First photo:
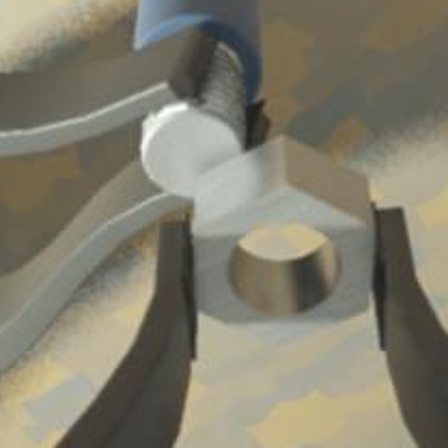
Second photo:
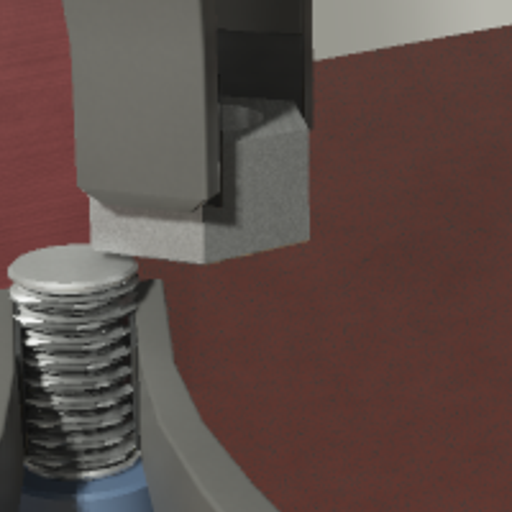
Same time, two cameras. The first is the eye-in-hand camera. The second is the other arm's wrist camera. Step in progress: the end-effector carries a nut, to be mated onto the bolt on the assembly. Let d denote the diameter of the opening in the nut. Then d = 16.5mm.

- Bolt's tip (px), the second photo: (72, 263)
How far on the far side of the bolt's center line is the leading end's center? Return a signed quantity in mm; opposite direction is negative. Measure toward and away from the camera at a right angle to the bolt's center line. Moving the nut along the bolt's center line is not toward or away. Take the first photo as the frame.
9.9
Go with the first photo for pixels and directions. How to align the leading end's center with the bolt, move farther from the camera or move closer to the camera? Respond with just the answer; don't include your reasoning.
Closer
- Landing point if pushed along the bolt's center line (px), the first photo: (280, 210)
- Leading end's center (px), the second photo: (197, 228)
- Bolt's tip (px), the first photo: (193, 156)
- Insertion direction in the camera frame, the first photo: [0.07, -0.53, 0.84]
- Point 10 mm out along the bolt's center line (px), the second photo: (68, 181)
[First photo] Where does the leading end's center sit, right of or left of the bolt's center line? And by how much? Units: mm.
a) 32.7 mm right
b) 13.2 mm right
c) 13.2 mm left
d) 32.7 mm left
b
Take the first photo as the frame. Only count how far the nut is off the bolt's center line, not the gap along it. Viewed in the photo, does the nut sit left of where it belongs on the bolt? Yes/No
No
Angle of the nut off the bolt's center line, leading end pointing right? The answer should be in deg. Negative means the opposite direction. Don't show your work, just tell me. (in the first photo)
0
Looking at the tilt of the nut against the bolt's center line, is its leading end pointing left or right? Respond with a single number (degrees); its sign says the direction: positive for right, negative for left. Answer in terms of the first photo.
0
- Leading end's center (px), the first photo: (281, 216)
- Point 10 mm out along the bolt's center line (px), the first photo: (191, 194)
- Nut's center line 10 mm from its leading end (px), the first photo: (283, 256)
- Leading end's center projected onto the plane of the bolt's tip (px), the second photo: (198, 242)
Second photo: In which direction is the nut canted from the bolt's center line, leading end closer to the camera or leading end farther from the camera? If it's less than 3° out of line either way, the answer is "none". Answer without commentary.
none
